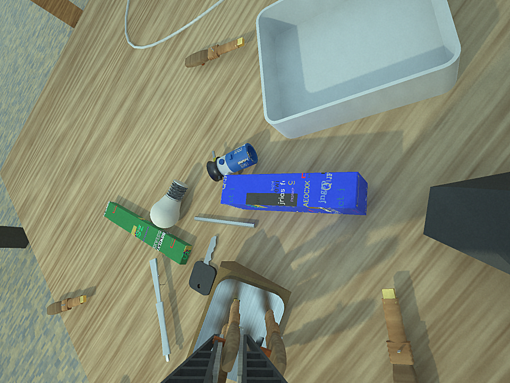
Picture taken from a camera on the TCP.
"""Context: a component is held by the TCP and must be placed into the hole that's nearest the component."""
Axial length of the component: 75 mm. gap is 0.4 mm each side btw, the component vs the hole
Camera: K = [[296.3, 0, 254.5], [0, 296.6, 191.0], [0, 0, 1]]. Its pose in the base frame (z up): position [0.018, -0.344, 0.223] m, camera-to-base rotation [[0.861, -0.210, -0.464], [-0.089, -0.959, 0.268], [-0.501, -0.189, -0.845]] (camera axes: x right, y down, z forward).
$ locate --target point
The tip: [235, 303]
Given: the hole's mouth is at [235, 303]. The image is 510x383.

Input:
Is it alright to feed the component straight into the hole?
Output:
Yes. It's lined up and straight, so slide it straight in.

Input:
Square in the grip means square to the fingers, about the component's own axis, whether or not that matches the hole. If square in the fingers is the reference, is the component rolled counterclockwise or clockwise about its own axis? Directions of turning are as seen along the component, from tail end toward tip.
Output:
Clockwise

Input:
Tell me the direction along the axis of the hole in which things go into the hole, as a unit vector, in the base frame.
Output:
[-0.49, 0.27, -0.83]

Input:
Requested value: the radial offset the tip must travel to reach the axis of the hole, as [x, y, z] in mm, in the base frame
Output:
[0.0, -0.2, -0.1]

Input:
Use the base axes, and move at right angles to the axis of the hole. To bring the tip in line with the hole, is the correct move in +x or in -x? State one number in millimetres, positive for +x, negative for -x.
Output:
0.0

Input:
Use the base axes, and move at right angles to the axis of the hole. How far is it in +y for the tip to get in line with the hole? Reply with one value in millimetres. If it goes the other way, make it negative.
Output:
-0.2

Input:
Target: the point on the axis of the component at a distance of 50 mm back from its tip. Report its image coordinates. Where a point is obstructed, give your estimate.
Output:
[231, 337]

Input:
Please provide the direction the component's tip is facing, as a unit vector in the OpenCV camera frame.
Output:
[-0.03, 0.00, 1.00]

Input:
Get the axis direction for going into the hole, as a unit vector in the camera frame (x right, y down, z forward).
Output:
[-0.03, 0.00, 1.00]

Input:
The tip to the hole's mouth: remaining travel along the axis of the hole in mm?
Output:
0.5 mm

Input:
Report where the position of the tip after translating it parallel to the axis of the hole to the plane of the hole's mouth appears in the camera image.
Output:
[235, 303]

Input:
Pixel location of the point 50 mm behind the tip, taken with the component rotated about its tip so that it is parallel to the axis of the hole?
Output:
[232, 337]
